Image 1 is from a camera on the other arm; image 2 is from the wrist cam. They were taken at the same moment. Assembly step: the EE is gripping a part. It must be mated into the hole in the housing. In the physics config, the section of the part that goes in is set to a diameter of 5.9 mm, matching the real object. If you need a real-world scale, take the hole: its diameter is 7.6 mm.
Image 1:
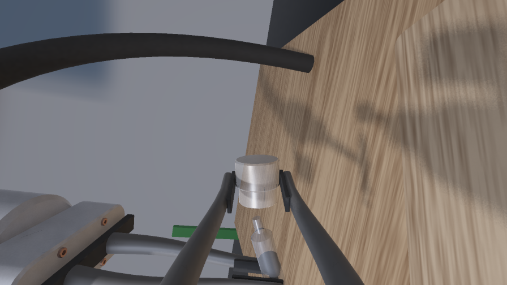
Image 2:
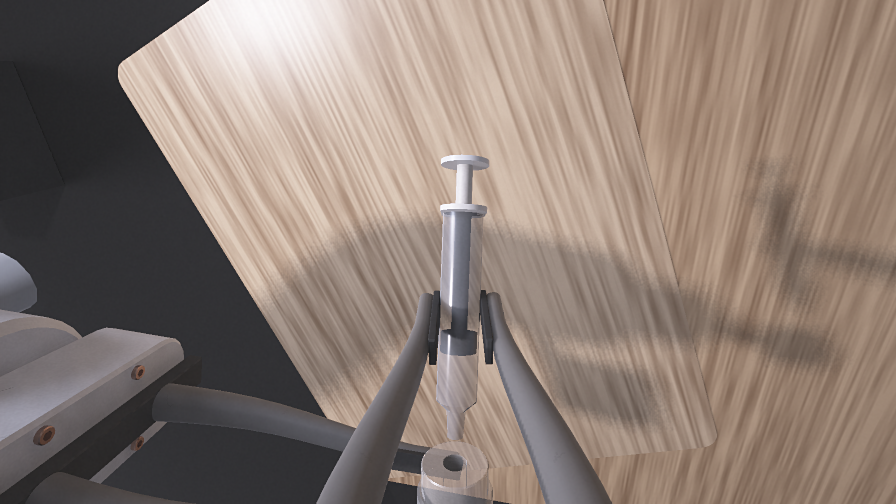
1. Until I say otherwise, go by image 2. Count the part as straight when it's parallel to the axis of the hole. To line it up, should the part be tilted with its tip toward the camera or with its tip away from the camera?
Tilt it 14° with its tip away from the camera.
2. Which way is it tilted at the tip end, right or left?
left
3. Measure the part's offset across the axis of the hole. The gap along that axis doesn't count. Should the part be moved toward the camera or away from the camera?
away from the camera
